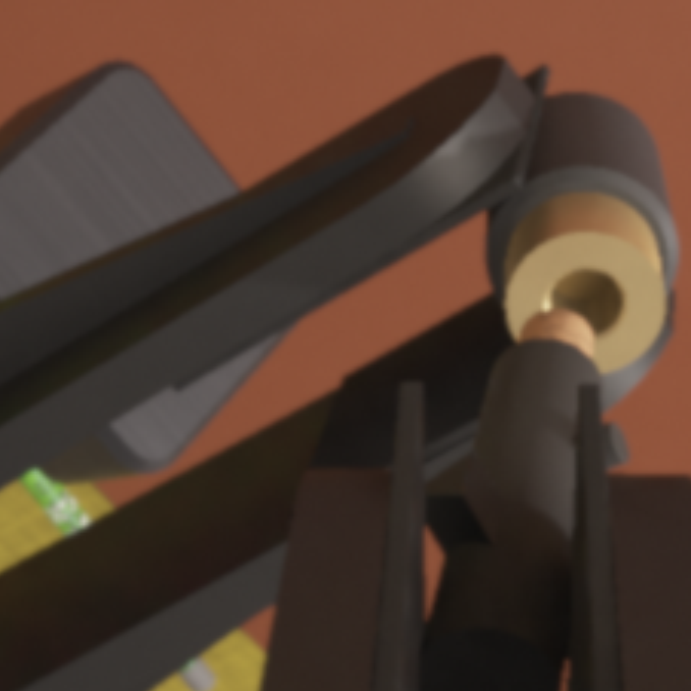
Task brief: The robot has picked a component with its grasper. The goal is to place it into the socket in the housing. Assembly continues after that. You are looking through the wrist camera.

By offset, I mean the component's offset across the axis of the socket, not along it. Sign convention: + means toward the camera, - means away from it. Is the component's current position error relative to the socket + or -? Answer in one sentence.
The error is +.
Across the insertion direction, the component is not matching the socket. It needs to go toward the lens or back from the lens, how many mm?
Back from the lens, 1.1 mm.
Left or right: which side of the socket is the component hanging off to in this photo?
left
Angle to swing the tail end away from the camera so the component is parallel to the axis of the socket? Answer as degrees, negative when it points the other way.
-1
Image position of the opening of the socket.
[585, 305]
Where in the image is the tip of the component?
[556, 340]
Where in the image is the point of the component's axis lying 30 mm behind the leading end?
[494, 648]
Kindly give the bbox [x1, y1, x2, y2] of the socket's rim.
[548, 271, 623, 338]
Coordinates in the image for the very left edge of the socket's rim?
[548, 307]
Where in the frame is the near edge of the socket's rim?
[583, 271]
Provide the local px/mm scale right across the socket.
15.5
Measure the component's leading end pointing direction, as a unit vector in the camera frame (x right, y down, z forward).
[0.13, -0.43, 0.89]
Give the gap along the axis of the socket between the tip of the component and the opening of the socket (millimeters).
6.8 mm
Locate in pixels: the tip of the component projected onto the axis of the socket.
[590, 353]
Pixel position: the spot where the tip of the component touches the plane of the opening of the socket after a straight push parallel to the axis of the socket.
[554, 292]
